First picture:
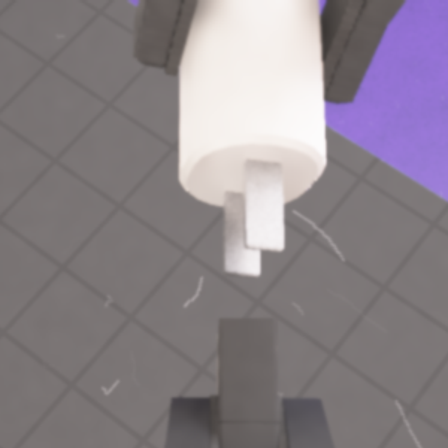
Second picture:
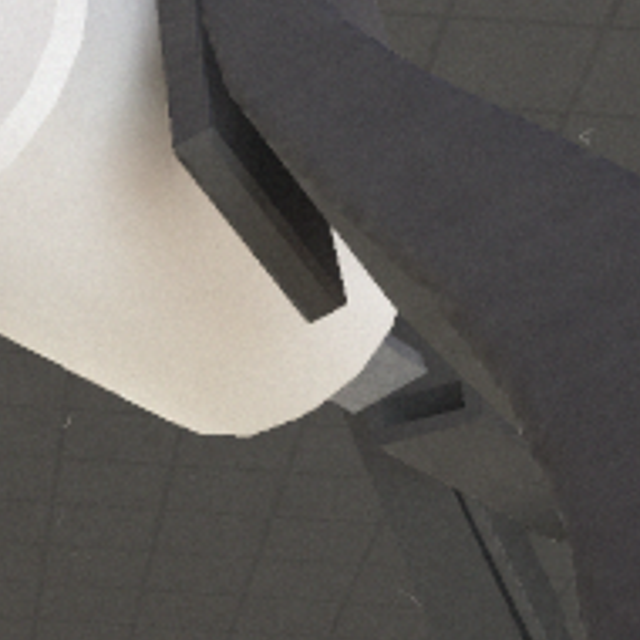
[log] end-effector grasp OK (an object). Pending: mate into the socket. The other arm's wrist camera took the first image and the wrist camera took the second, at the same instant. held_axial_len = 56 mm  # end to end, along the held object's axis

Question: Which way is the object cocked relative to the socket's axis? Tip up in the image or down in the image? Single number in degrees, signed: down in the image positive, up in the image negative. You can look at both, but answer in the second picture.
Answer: 1

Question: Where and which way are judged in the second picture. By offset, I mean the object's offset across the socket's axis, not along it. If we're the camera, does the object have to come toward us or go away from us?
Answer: away from us

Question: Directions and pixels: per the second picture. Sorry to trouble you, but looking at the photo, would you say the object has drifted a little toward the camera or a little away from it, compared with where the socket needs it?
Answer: toward

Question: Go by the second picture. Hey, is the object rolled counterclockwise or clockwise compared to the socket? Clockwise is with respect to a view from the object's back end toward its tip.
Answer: Counterclockwise

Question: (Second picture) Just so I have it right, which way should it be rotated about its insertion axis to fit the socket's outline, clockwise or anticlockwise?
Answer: Clockwise
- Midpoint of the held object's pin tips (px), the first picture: (252, 263)
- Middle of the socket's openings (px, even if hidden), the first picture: (245, 332)
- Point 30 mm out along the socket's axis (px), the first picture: (244, 169)
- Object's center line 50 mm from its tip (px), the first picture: (248, 8)
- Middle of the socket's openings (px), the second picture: (408, 323)
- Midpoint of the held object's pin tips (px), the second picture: (358, 307)
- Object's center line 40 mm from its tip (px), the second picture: (51, 105)
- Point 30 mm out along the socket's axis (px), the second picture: (214, 198)
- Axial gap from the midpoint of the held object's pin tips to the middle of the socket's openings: 11 mm
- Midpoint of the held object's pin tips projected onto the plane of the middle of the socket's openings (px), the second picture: (426, 350)
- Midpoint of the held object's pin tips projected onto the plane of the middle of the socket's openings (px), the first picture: (253, 328)
